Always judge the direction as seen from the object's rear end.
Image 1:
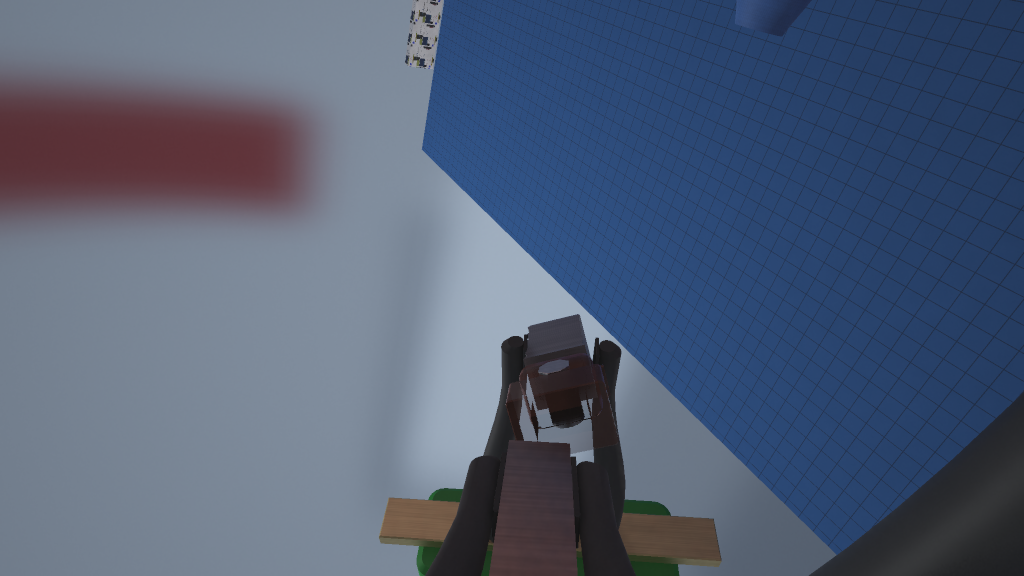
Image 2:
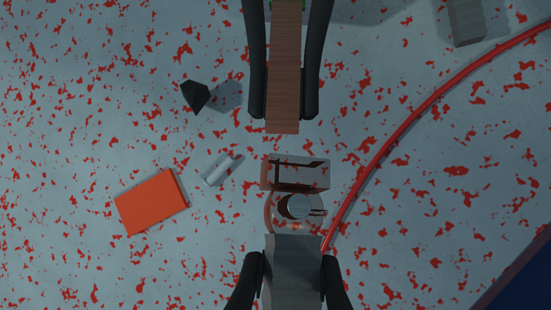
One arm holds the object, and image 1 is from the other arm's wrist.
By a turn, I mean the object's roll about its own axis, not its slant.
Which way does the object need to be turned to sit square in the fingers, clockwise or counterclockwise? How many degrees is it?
17° counterclockwise
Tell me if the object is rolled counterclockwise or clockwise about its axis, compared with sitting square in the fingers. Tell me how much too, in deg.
17° clockwise
